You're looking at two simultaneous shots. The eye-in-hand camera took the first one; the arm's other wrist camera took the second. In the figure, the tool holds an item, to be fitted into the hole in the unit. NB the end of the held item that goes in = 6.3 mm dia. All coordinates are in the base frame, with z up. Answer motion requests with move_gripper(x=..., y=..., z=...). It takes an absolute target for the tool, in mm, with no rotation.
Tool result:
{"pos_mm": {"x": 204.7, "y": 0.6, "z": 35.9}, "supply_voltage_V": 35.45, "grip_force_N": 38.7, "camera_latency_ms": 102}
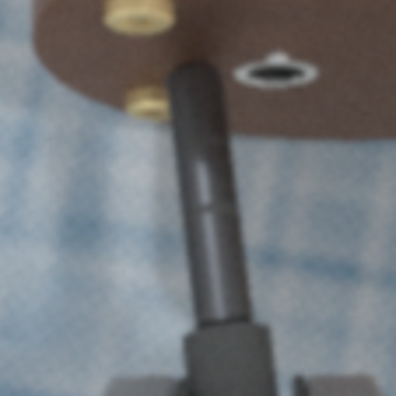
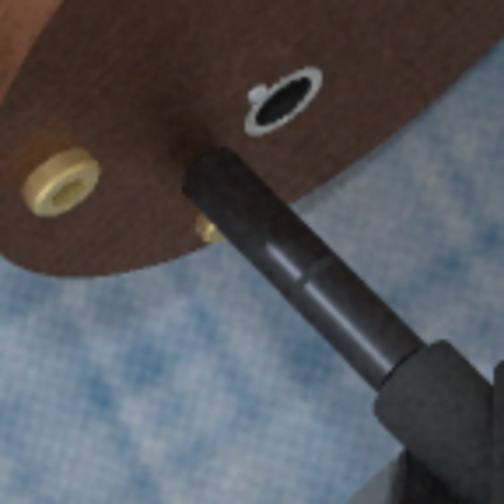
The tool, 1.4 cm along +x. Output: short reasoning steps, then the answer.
Now at {"x": 204.7, "y": 0.6, "z": 35.9}
Move by {"x": 14.0, "y": 0.0, "z": 0.0}
x: 204.7 + 14.0 = 218.7
y: 0.6 + 0.0 = 0.6
z: 35.9 + 0.0 = 35.9
Final answer: move_gripper(x=218.7, y=0.6, z=35.9)
